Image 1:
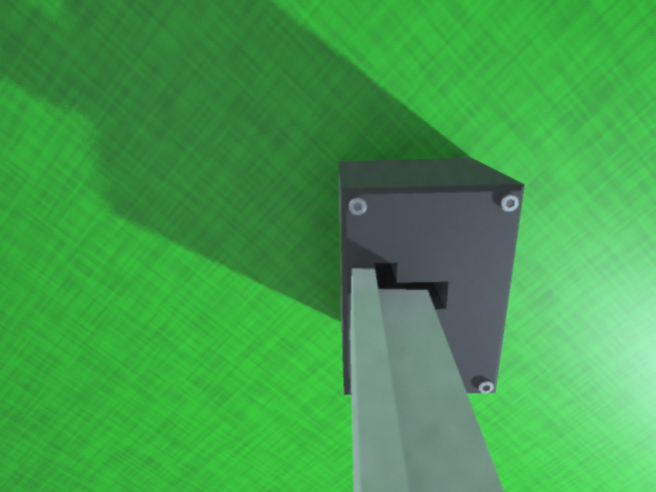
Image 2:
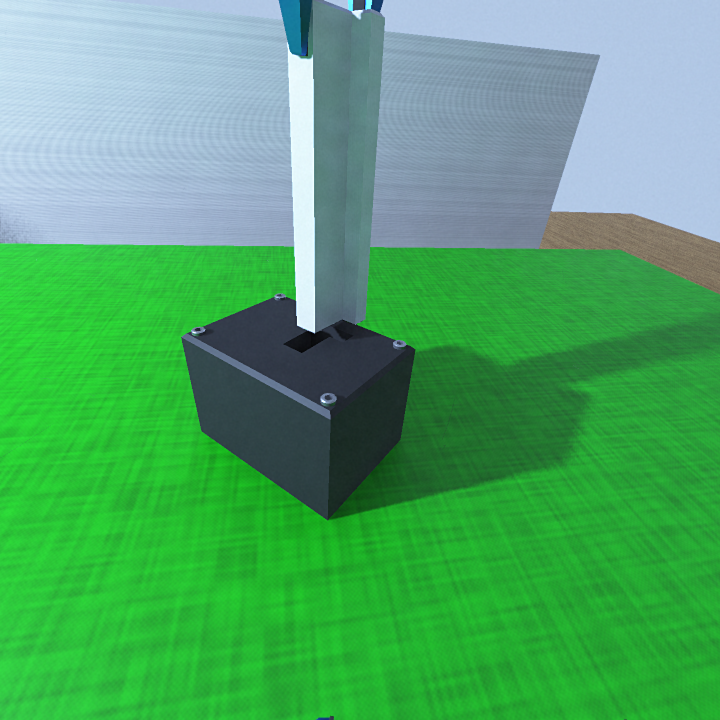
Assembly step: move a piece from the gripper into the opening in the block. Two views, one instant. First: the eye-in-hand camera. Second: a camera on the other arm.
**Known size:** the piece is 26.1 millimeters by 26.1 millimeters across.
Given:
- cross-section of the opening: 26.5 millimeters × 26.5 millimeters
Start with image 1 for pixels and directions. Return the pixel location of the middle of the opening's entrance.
(410, 296)
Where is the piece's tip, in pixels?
(388, 301)
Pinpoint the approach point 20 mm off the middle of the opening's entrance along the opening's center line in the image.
(421, 325)
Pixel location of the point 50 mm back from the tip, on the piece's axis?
(407, 404)
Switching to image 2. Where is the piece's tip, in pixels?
(325, 322)
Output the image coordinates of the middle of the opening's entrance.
(312, 336)
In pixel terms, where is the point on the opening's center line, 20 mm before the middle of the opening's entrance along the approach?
(312, 296)
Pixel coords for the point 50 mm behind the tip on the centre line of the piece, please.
(326, 207)
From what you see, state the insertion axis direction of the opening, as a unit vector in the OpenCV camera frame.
[-0.06, 0.83, 0.55]
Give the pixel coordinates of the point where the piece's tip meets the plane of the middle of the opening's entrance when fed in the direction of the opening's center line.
(325, 330)
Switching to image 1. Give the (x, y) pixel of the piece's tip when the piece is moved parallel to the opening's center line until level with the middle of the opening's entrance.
(386, 295)
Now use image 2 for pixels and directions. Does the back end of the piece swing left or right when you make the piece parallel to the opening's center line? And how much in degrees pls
0 degrees
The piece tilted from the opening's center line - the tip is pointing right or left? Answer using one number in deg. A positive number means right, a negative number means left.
0
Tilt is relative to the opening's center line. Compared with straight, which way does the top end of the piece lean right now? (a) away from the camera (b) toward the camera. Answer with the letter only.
a
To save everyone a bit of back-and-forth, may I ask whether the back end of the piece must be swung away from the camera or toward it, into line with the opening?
Toward
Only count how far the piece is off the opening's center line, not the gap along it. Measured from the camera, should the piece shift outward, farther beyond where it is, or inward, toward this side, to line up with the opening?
Inward
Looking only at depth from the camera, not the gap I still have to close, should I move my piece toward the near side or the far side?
Toward the near side.
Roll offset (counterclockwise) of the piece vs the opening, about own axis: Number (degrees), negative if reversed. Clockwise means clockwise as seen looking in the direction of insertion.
-2
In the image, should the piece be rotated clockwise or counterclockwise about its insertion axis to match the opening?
counterclockwise
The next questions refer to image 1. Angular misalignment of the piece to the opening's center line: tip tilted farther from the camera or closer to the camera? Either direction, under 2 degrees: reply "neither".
neither
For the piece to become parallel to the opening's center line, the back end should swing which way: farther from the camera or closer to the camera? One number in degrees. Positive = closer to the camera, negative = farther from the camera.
1
